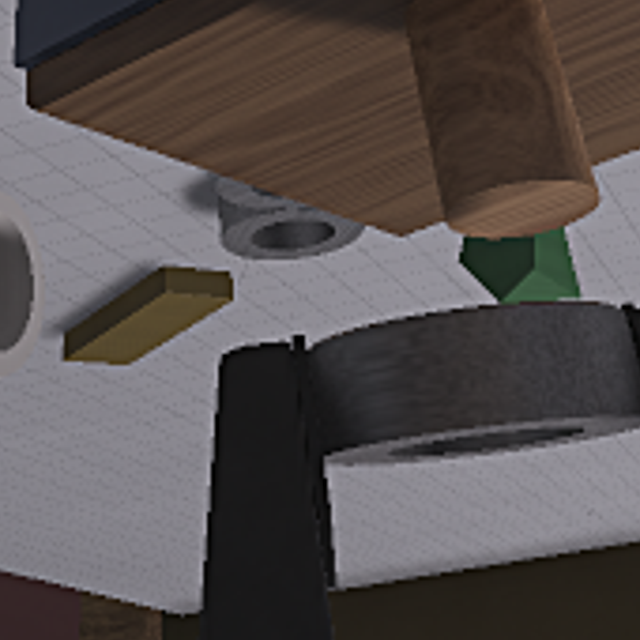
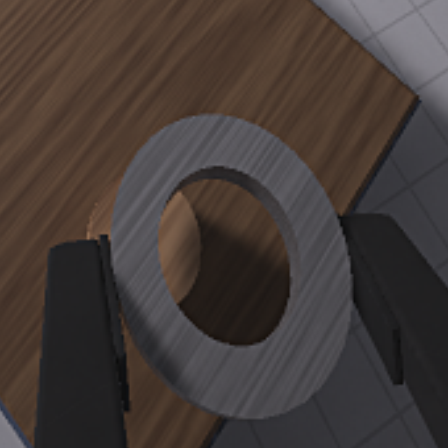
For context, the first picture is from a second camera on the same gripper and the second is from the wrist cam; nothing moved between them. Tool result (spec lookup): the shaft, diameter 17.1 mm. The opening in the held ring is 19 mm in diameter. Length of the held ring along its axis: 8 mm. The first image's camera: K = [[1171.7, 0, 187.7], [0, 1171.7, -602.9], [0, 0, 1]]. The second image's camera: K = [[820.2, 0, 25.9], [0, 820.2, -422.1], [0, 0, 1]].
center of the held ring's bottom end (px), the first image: (463, 333)
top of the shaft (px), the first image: (522, 210)
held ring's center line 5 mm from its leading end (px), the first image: (476, 398)
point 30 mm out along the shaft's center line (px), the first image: (619, 599)
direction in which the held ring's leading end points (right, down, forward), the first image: [-0.08, -0.69, 0.72]
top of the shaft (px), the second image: (145, 239)
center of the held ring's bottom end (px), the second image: (221, 260)
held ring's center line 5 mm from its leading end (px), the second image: (225, 254)
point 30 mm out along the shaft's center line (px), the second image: (163, 230)
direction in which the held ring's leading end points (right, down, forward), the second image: [0.05, 0.72, 0.69]
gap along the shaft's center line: 11 mm
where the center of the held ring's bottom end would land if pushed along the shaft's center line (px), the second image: (211, 261)
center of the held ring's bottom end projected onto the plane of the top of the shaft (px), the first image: (438, 207)
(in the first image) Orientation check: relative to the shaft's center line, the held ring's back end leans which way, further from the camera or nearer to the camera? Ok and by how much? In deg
6° further
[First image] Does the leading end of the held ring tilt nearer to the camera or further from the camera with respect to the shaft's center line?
nearer
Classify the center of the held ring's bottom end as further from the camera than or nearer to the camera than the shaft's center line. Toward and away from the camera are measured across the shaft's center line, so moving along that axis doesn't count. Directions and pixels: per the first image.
nearer
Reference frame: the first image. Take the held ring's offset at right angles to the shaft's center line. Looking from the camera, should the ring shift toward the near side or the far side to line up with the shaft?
Far side
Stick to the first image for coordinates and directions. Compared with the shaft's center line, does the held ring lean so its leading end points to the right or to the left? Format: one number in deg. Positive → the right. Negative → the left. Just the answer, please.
1
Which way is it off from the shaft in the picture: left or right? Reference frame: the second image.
Right
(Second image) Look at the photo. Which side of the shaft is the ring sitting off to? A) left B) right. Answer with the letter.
B
